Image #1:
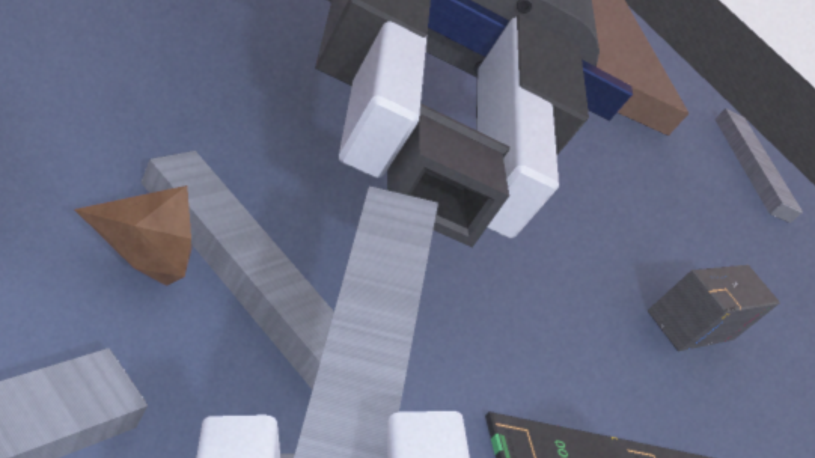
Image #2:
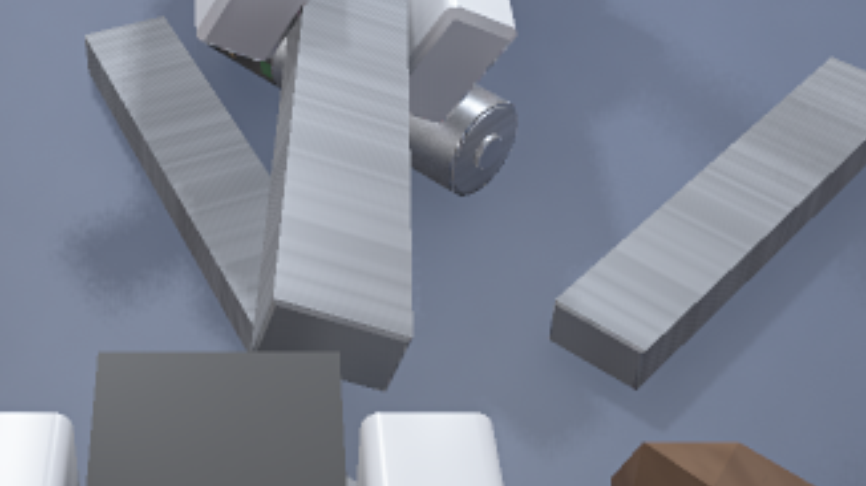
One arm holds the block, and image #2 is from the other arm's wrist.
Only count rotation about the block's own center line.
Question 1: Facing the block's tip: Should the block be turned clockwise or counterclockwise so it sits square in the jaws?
clockwise
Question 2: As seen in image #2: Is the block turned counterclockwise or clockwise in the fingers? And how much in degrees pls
9° counterclockwise
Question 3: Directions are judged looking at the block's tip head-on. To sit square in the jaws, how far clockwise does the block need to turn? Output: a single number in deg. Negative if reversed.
9
